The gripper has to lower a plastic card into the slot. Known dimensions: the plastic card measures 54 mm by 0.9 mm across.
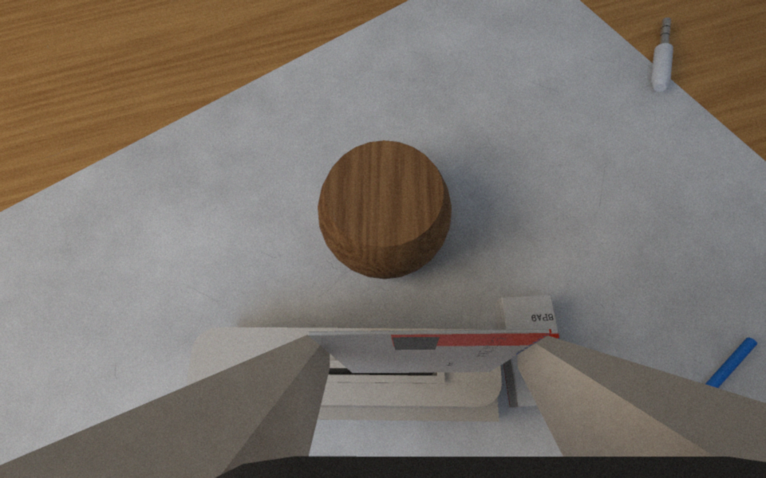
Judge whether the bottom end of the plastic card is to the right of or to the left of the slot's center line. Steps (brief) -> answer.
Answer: Bottom at (420, 371), slot at (371, 371)
Gap along the axis ≈ 13.4 mm
Pushed straight in, it lands at (418, 374)
Its miss has a component of 47.2 px to the right
Scale that way ≈ 2.36 px/mm
Offset = 47.2 / 2.36 = 20.0 mm
So: right

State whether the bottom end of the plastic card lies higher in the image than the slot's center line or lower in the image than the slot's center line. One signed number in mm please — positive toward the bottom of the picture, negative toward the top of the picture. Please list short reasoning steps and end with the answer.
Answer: Bottom at (420, 371), slot at (371, 371)
Gap along the axis ≈ 13.4 mm
Pushed straight in, it lands at (418, 374)
Its miss has a component of 3.1 px toward the bottom of the picture
Scale that way ≈ 2.44 px/mm
Offset = 3.1 / 2.44 = 1.3 mm
So: 1.3

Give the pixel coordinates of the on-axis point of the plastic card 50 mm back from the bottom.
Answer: (423, 354)

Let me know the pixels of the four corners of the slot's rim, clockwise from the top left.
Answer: (306, 367), (437, 368), (437, 375), (305, 374)

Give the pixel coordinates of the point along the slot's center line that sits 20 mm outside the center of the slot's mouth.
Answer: (369, 366)

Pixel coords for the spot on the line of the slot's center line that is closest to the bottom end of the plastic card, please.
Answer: (370, 368)

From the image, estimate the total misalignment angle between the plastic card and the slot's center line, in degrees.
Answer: 2°
